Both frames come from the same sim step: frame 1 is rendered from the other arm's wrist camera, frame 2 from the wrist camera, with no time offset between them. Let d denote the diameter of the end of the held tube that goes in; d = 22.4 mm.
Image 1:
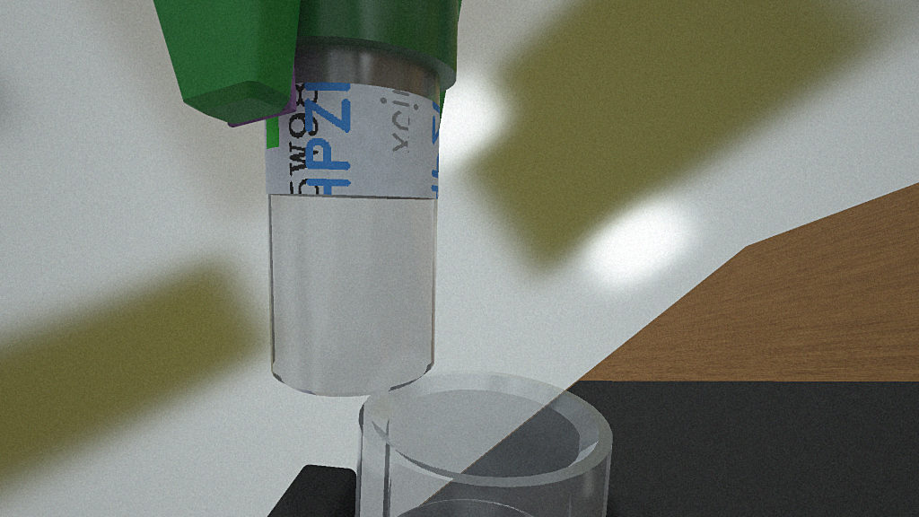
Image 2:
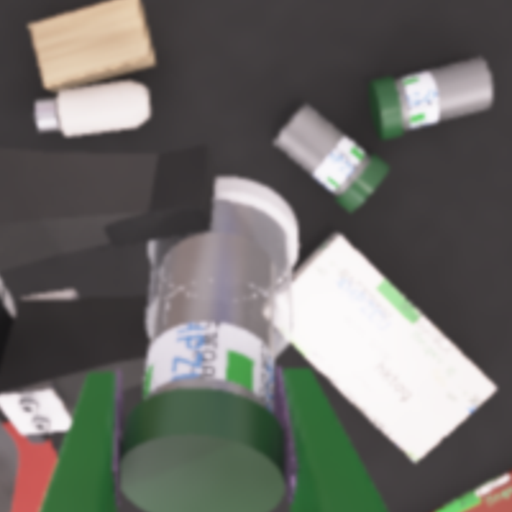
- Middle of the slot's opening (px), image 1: (483, 412)
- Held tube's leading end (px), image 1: (356, 366)
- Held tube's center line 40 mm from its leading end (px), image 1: (355, 74)
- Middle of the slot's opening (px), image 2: (219, 326)
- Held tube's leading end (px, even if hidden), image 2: (218, 272)
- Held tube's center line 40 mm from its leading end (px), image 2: (203, 438)
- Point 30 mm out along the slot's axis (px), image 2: (215, 441)
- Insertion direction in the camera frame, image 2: [0.08, -0.77, 0.63]
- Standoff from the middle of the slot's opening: 3 mm
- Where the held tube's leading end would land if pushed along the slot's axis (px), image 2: (218, 262)
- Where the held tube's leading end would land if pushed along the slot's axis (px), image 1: (355, 387)

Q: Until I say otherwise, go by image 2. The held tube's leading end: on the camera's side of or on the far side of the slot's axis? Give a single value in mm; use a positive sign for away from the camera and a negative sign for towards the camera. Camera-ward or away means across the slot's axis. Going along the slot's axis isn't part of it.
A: -19

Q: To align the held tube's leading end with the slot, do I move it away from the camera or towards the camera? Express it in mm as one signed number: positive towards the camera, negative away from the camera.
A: -19

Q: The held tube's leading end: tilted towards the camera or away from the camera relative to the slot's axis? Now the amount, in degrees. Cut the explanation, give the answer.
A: Away, 1 degree

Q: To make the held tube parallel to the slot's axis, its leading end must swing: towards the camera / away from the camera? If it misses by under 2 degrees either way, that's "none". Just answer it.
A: none

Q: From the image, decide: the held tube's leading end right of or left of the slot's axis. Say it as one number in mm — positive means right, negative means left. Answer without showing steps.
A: -1

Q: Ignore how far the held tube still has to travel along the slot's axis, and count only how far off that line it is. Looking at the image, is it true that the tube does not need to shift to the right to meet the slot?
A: No

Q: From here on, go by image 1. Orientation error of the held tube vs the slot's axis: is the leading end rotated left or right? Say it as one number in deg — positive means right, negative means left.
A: +2

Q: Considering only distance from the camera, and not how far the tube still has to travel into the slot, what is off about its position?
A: It is too far from the camera

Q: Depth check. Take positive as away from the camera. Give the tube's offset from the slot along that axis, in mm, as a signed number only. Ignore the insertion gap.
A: +8
